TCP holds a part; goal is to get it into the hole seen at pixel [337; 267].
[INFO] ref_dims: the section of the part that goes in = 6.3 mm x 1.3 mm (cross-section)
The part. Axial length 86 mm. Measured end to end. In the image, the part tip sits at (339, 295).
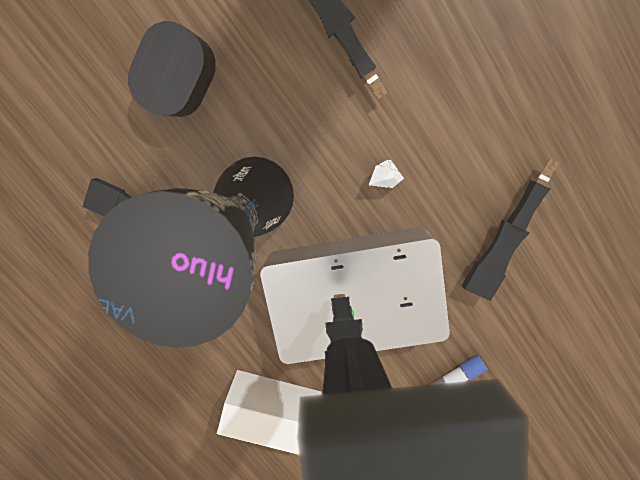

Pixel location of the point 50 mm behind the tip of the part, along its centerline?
(345, 335)
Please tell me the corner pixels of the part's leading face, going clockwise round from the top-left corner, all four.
(334, 294), (344, 293), (344, 295), (334, 296)
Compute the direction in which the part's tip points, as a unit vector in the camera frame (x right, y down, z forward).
[0.00, -0.22, 0.97]
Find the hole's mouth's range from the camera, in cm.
23.3 cm
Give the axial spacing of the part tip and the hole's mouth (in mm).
9.1 mm
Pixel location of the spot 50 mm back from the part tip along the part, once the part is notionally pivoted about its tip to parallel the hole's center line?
(341, 340)
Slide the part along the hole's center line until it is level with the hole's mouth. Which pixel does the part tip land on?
(338, 289)
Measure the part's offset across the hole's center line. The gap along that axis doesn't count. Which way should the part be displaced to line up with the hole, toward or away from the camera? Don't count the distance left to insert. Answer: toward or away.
toward
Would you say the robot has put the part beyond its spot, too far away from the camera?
Yes
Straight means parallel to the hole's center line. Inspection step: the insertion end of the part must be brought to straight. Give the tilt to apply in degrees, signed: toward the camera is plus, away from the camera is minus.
2°
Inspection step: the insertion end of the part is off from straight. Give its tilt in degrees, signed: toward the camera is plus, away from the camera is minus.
-2°
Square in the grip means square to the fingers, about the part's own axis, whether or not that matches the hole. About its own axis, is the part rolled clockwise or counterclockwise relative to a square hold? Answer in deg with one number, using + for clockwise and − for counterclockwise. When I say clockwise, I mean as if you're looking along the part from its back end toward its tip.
0
